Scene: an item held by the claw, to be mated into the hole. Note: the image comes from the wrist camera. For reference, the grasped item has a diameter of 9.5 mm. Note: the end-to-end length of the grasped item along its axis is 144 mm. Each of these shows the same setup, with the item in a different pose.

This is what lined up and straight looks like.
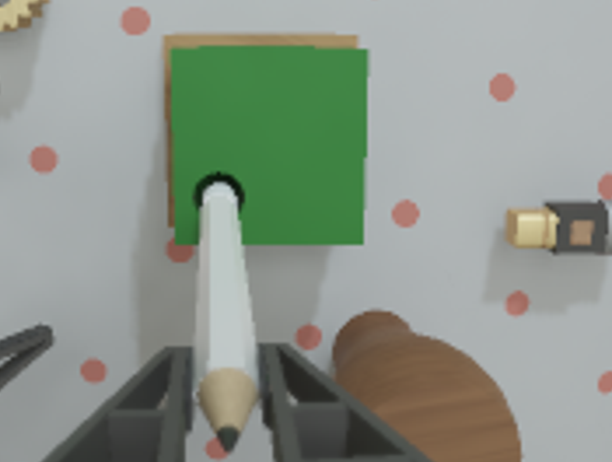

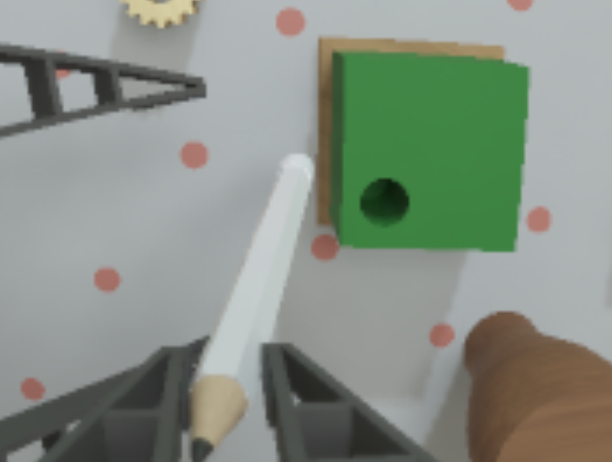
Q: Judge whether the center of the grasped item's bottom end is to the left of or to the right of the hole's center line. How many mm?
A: left, 27.1 mm

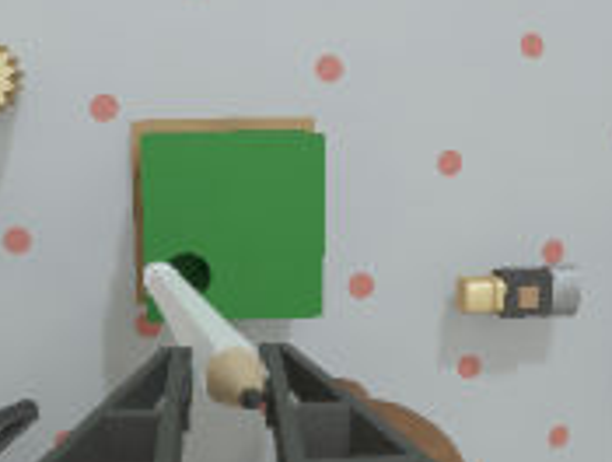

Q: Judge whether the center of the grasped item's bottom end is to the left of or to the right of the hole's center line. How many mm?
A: left, 8.8 mm

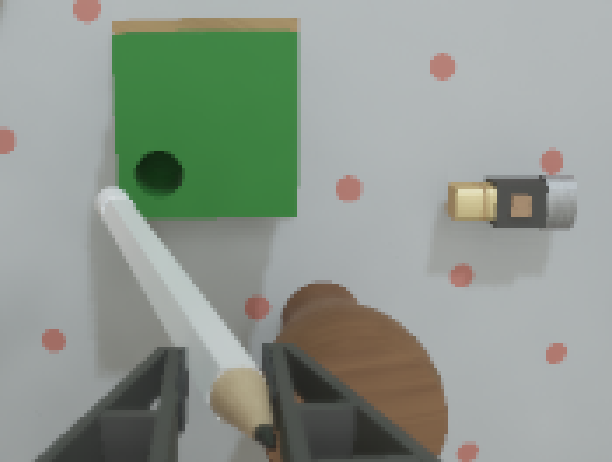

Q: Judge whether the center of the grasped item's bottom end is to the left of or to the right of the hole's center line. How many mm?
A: left, 12.2 mm

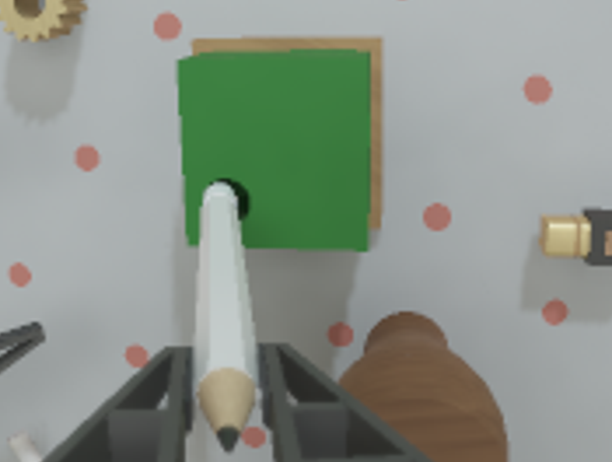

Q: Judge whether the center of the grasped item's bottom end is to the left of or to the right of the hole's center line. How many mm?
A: left, 0.3 mm

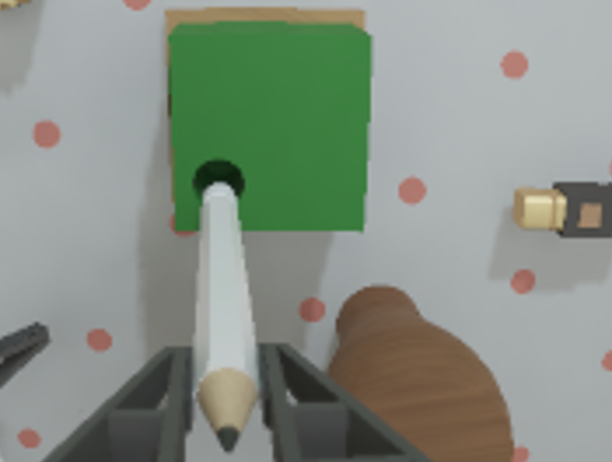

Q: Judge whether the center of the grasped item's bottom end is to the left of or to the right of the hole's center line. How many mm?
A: right, 0.4 mm

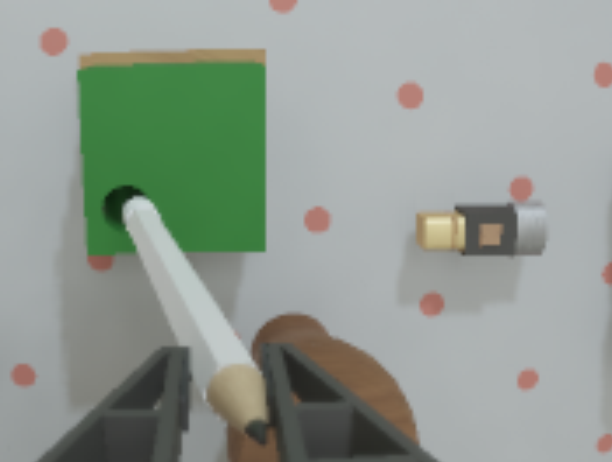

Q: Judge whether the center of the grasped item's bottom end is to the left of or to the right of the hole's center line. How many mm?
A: right, 4.4 mm

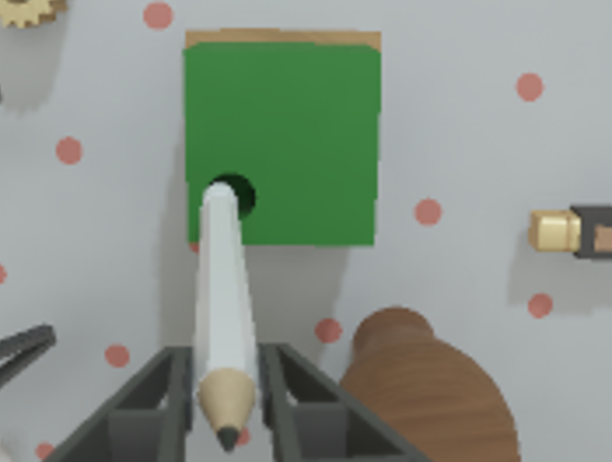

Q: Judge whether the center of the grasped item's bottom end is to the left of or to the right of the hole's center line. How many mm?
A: left, 3.1 mm
